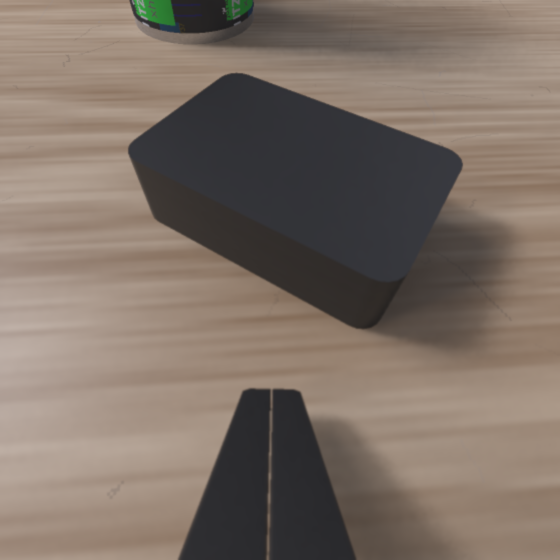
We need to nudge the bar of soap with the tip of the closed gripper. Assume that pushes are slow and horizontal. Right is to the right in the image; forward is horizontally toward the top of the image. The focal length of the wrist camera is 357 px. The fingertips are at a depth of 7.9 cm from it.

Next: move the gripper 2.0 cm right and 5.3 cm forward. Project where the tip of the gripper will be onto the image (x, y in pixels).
[339, 217]

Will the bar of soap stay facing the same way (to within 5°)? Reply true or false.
false
